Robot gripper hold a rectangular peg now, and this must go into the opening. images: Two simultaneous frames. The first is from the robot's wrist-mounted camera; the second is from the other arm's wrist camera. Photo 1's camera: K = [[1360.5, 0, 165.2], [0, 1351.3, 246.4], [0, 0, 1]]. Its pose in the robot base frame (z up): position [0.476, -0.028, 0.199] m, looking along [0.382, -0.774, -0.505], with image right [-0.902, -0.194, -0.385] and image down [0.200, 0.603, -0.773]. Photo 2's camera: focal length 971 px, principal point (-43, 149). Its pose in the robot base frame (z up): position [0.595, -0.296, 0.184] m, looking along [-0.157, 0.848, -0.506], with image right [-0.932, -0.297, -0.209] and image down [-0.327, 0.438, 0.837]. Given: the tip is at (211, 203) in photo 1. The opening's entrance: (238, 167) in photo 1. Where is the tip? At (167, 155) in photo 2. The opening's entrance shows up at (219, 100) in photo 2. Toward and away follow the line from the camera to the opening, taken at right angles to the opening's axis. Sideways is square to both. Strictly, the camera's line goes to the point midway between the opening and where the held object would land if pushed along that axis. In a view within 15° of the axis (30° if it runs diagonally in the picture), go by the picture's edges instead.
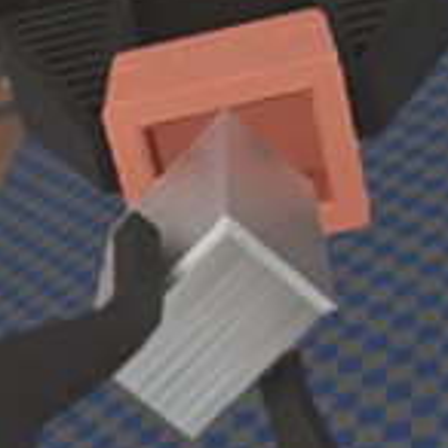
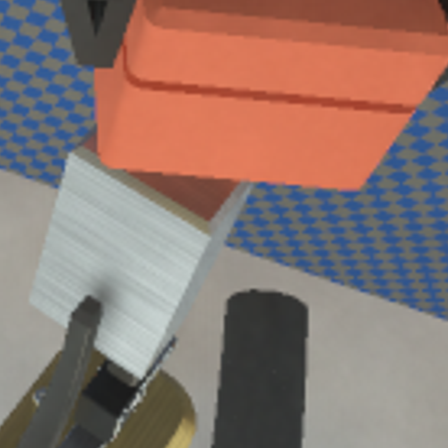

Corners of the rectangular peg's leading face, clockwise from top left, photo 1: (225, 116), (301, 181), (197, 286), (123, 225)
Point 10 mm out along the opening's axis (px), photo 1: (240, 193)
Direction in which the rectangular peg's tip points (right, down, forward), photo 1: [0.04, -0.37, 0.93]
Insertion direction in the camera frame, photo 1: [0.02, -0.42, 0.91]
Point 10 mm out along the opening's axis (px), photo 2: (199, 144)
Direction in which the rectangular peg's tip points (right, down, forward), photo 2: [0.09, -0.66, -0.74]
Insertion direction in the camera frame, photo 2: [0.09, -0.62, -0.78]
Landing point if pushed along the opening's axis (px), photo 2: (190, 100)
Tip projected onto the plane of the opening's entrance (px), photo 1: (210, 170)

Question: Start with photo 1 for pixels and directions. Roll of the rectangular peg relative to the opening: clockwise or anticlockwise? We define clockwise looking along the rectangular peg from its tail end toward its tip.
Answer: Anticlockwise

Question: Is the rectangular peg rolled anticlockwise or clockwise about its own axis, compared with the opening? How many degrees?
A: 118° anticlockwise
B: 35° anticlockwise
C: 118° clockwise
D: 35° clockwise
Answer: B

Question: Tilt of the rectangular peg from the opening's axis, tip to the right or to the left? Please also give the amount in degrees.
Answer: Right, 1°

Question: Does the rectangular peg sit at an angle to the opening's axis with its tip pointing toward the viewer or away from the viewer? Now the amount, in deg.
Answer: Away, 3°
